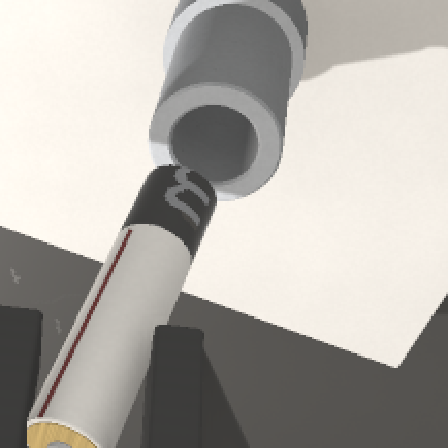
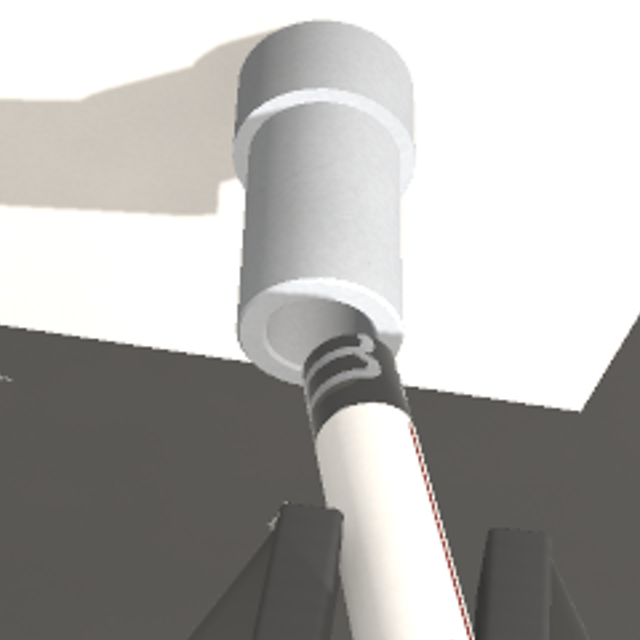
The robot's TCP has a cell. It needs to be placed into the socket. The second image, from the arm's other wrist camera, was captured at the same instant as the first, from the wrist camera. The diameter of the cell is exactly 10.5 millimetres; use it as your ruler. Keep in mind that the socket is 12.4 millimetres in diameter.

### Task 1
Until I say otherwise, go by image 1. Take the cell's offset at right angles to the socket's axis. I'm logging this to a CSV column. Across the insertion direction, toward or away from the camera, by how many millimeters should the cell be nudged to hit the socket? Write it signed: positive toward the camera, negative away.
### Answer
4
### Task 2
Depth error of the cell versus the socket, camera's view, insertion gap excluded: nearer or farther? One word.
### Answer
farther
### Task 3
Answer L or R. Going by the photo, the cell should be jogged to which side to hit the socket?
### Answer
R
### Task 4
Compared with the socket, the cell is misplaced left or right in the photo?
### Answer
Left
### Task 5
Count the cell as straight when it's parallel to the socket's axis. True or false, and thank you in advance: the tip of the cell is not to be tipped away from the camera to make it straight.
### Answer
False
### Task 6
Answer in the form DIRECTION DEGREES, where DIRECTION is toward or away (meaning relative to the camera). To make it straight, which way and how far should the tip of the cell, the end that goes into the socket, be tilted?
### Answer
away 13.8
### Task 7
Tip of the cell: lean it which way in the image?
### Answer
Left
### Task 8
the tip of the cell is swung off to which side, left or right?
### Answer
right
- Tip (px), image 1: (181, 192)
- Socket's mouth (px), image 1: (214, 145)
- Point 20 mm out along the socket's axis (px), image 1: (198, 221)
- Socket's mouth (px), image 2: (320, 337)
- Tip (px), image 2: (348, 370)
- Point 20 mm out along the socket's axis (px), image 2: (316, 481)
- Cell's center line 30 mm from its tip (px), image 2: (395, 566)
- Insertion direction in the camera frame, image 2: [-0.03, -0.83, 0.56]
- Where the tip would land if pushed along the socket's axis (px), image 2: (349, 316)
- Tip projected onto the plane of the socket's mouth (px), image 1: (188, 164)
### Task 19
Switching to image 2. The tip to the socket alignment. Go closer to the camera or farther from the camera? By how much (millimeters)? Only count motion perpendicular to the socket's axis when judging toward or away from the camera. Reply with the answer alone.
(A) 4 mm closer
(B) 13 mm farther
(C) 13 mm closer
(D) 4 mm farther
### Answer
D
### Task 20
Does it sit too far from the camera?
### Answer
No.
